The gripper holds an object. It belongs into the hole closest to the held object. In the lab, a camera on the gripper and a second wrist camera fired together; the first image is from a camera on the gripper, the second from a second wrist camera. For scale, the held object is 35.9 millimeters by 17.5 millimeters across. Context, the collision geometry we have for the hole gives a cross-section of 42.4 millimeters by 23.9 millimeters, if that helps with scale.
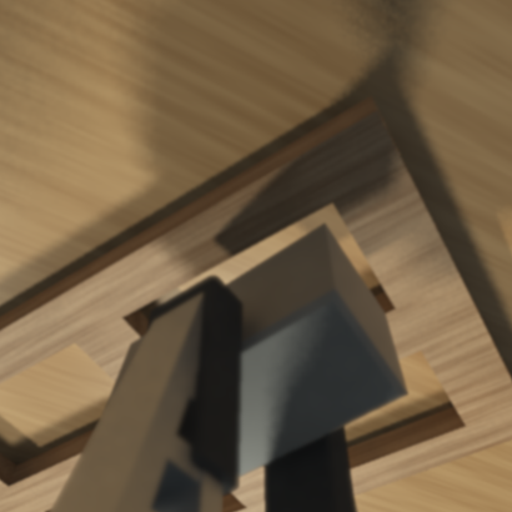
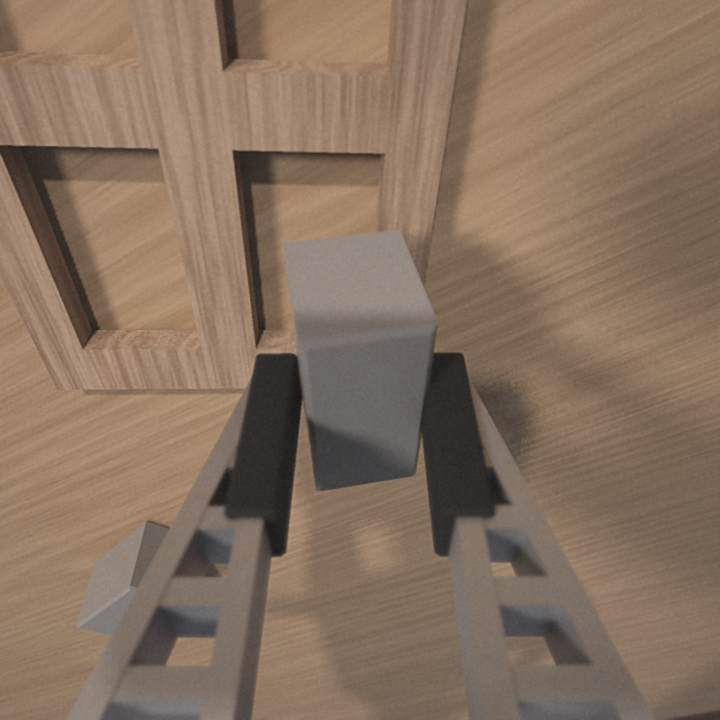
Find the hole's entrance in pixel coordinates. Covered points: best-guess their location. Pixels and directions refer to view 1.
[257, 313]

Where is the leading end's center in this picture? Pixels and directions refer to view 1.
[255, 326]

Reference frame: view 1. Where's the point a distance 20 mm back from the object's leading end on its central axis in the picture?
[249, 403]

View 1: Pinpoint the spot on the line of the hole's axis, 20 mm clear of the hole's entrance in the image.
[256, 391]

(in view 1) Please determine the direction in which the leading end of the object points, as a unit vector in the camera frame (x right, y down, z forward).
[0.04, -0.53, 0.85]

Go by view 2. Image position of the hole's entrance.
[311, 265]

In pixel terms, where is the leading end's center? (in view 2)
[343, 321]

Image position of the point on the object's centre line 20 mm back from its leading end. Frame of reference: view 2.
[365, 412]

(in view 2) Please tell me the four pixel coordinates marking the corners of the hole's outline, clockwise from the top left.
[232, 150], [385, 153], [369, 349], [256, 349]

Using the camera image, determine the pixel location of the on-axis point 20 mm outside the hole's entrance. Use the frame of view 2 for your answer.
[309, 337]

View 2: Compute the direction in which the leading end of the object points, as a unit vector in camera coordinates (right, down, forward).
[-0.18, -0.72, 0.67]

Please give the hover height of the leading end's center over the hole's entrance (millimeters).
12.2 mm

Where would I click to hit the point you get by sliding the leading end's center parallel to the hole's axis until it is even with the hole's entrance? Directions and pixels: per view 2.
[342, 279]

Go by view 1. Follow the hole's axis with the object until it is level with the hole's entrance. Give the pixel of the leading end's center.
[256, 282]

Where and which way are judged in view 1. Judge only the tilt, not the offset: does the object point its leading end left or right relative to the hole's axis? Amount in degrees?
right, 2 deg

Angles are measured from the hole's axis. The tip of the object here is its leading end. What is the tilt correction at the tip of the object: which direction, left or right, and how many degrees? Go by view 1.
Left, 2°

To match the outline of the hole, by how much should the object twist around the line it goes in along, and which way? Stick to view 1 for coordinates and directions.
Clockwise, 3°.

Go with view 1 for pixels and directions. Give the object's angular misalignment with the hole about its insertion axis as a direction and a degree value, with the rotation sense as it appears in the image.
anticlockwise 3 deg

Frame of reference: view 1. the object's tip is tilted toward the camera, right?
no

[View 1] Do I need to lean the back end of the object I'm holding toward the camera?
No.

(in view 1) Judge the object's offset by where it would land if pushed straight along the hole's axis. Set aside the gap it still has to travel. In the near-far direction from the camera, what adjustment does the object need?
Move it farther from the camera.

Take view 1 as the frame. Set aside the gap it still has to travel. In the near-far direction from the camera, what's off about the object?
It's too near the camera.

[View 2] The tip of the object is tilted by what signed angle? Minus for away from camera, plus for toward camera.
+3°

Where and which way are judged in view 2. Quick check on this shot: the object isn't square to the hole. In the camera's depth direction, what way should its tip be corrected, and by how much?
Away from the camera, 3°
